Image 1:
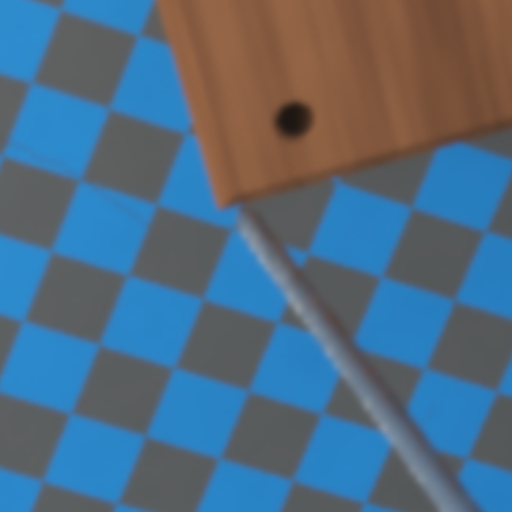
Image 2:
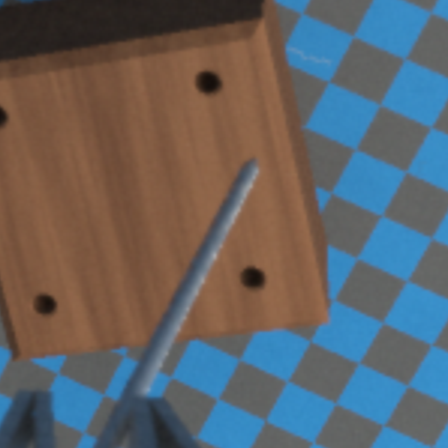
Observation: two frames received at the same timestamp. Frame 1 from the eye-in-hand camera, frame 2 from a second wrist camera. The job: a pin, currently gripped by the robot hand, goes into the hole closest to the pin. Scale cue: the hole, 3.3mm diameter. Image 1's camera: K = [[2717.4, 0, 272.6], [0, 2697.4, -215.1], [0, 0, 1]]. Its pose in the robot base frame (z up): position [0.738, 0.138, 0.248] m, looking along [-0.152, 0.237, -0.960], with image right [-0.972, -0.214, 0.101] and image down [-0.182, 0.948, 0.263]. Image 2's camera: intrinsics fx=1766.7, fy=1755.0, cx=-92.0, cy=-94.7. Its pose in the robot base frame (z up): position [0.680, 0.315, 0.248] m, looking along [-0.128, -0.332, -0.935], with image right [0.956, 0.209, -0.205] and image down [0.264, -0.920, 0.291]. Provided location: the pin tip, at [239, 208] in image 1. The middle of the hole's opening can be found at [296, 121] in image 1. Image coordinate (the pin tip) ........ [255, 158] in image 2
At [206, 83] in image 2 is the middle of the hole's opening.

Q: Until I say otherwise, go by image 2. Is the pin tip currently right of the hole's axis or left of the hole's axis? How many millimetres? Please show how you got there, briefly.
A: Tip at [255, 158], hole at [206, 83]
Gap along the axis ≈ 20.2 mm
Pushed straight in, it lands at [258, 94]
Its miss has a component of 52.6 px right
Scale that way ≈ 7.65 px/mm
Offset = 52.6 / 7.65 = 6.9 mm
Final answer: right, 6.9 mm
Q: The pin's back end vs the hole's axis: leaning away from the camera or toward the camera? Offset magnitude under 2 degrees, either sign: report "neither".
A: neither
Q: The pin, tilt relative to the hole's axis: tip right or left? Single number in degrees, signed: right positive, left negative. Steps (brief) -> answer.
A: Tip at [255, 158]
50 mm back along its center line: [144, 372]
If it were straight, that would be at [243, 379]
The difference has a component of 99.3 px left
At about 10.54 px/mm, that's 99.3 / 10.54 = 9.4 mm
Its back end leans asin(9.4 / 50) = 11° that way, so its tip points right
Final answer: 11
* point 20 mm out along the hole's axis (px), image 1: [323, 215]
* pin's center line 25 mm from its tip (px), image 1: [335, 338]
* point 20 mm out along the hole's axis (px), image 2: [198, 145]
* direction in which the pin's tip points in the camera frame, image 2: [0.39, -0.29, 0.87]
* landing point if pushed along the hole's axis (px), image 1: [219, 114]
